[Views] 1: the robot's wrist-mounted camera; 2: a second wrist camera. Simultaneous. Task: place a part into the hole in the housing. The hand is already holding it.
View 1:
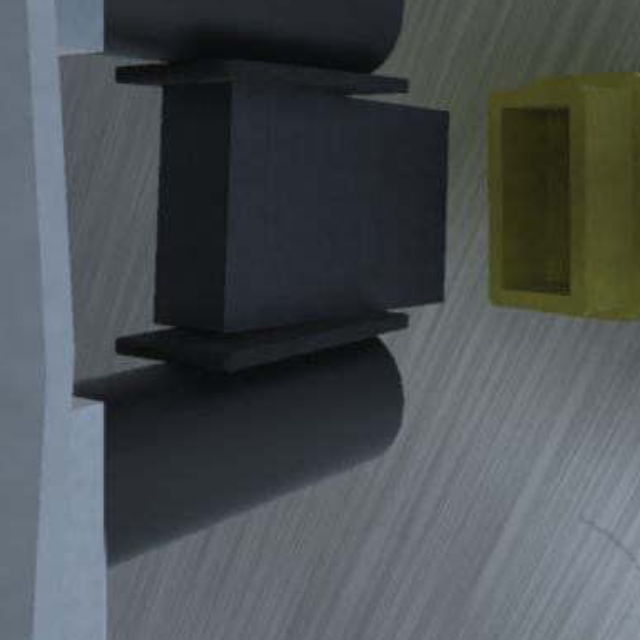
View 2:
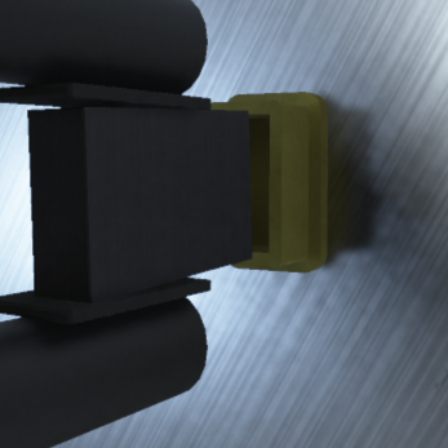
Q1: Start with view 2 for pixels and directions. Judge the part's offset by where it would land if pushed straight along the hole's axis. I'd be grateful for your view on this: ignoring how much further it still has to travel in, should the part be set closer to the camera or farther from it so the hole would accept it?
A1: farther
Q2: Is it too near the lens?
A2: Yes
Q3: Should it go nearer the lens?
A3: No
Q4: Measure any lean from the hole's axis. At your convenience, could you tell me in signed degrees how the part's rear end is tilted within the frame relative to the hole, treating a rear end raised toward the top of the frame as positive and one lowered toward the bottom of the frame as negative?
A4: -3°
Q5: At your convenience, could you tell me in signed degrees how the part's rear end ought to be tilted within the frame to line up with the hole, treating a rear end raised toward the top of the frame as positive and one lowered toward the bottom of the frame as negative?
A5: +3°
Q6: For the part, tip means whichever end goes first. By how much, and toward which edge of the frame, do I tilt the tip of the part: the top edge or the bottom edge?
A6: 3° toward the bottom edge
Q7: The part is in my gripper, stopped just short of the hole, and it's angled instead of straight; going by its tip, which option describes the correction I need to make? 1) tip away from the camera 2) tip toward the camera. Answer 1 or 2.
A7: 1
